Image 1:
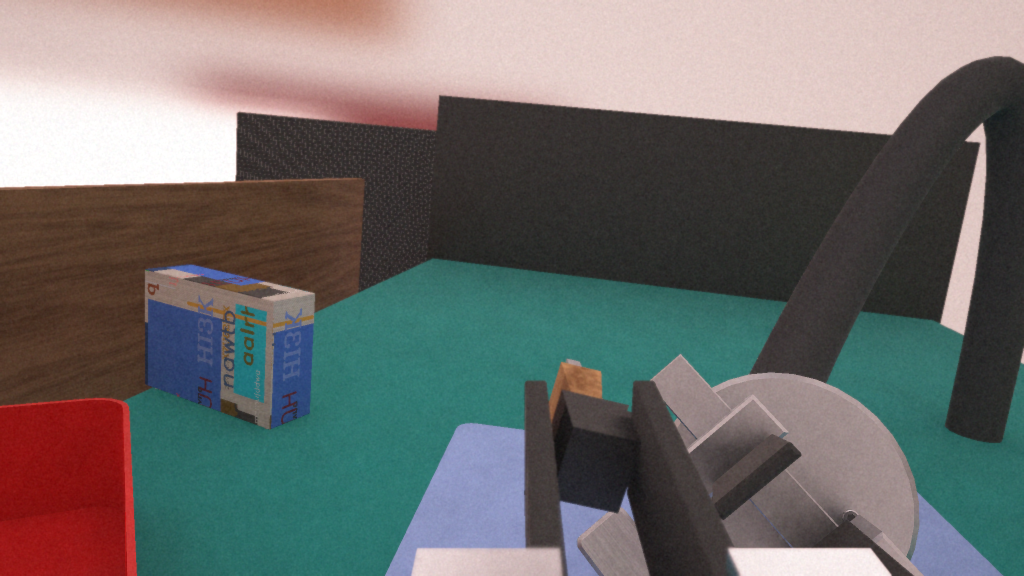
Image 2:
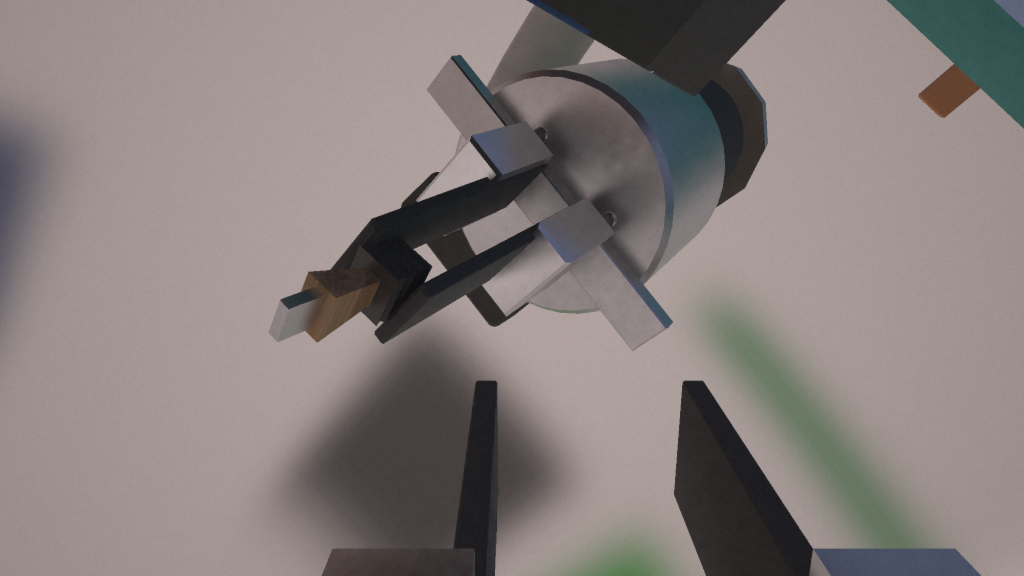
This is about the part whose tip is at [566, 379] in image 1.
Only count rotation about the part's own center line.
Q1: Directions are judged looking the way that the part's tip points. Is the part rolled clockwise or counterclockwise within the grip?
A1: clockwise
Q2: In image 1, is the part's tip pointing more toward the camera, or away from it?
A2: away
